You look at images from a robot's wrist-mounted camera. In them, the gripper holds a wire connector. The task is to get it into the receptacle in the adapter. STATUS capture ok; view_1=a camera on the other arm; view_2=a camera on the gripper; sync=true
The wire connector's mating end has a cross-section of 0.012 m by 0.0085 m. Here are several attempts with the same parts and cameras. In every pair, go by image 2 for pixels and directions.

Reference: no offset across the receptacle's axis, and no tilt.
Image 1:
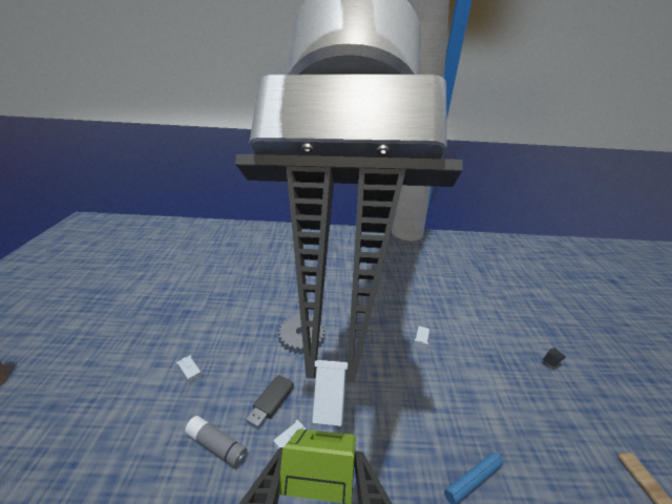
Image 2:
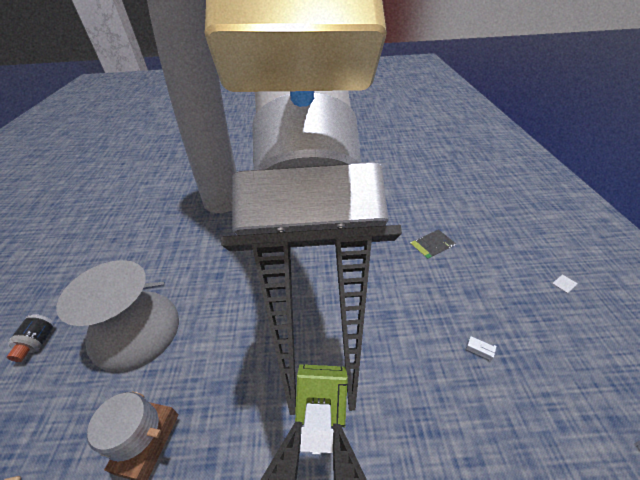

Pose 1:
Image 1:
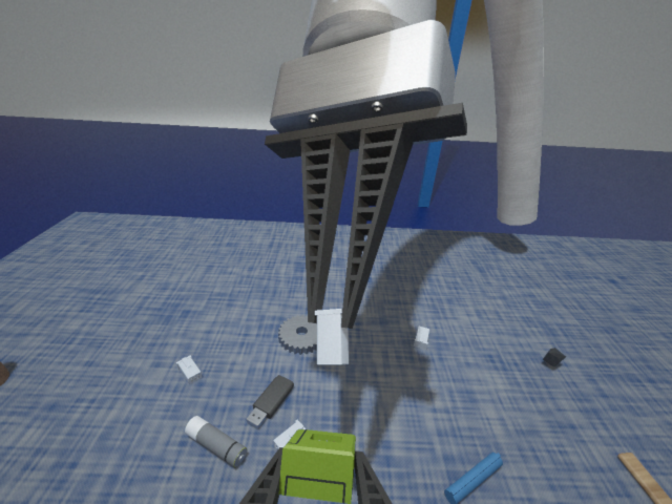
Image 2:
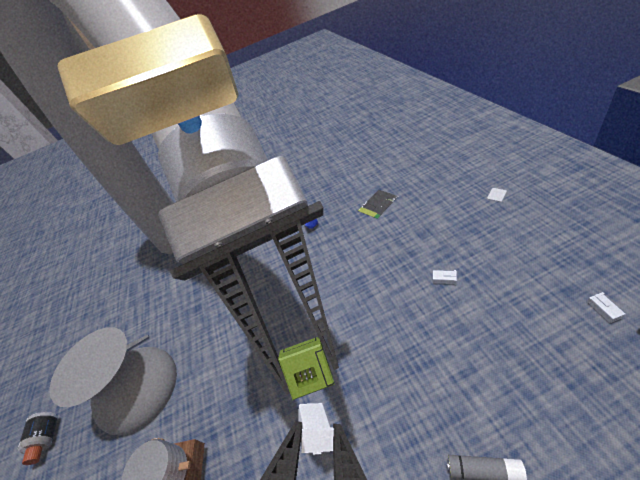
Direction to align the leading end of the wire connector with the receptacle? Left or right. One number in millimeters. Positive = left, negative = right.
+2
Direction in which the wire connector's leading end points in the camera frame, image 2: [-0.16, -0.01, 0.99]

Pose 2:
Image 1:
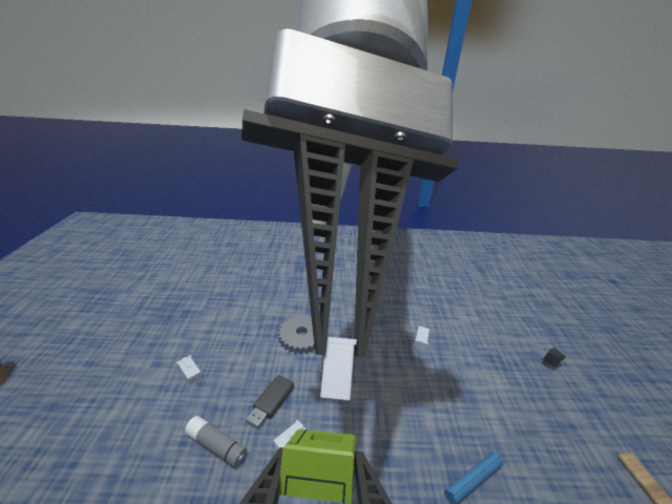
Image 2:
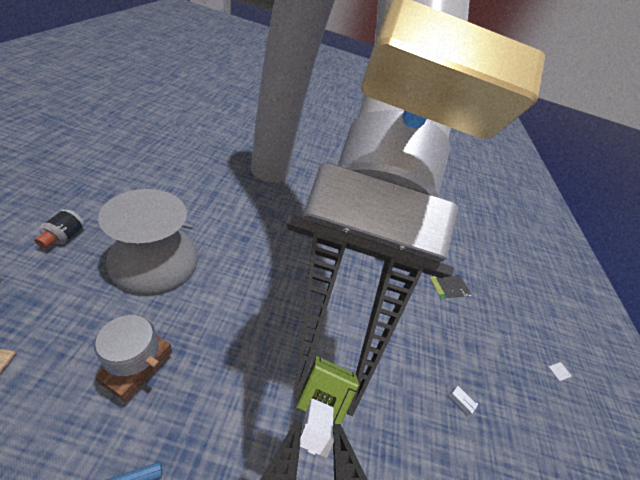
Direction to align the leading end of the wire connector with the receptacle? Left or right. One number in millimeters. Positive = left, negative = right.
-2
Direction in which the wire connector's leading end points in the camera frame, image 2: [0.06, -0.05, 1.00]

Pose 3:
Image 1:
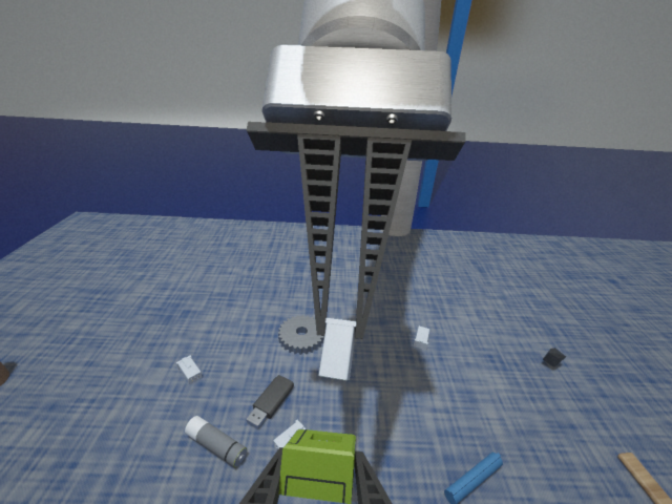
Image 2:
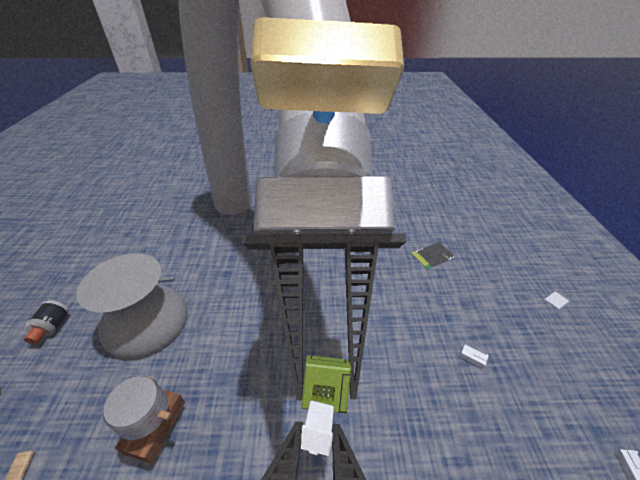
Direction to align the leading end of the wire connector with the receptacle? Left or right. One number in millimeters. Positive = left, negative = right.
-1
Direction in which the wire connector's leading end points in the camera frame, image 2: [0.09, -0.02, 1.00]

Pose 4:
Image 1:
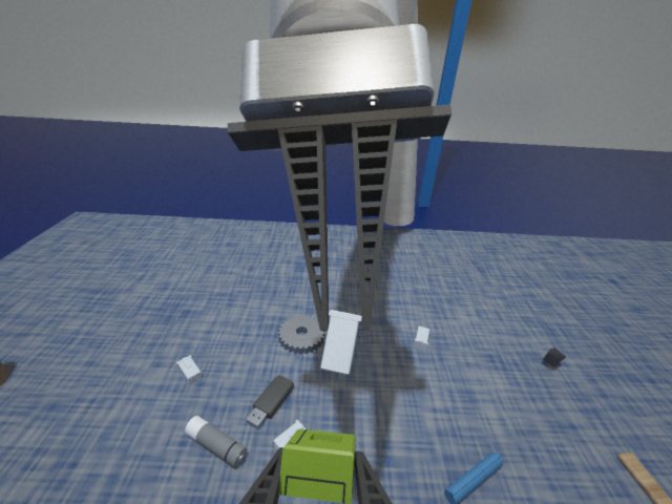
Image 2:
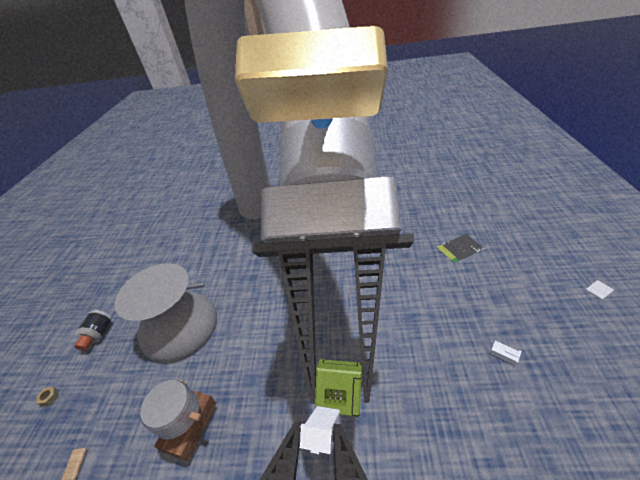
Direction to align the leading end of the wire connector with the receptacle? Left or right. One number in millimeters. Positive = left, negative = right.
-2
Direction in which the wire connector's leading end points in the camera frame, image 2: [0.24, 0.12, 0.96]
